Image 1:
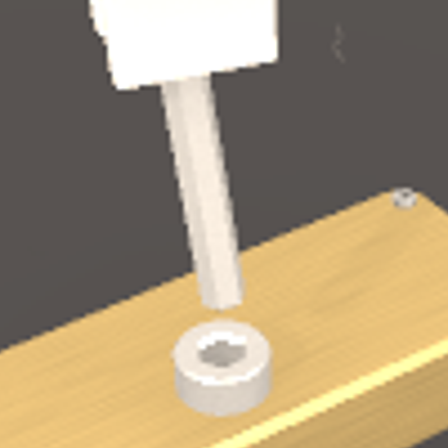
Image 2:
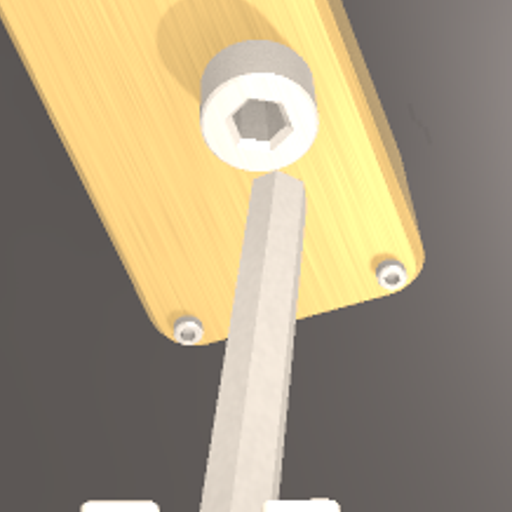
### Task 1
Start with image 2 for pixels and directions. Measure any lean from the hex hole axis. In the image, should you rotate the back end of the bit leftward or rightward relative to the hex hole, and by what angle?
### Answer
Rightward, 10°

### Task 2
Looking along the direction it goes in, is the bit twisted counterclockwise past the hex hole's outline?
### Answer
No.

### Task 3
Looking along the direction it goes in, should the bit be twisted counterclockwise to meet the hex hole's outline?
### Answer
Yes.

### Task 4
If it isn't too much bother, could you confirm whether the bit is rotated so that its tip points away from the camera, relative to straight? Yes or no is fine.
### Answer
No

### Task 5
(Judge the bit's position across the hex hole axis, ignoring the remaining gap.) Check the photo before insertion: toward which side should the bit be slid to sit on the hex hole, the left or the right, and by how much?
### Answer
The left, 2.0 mm
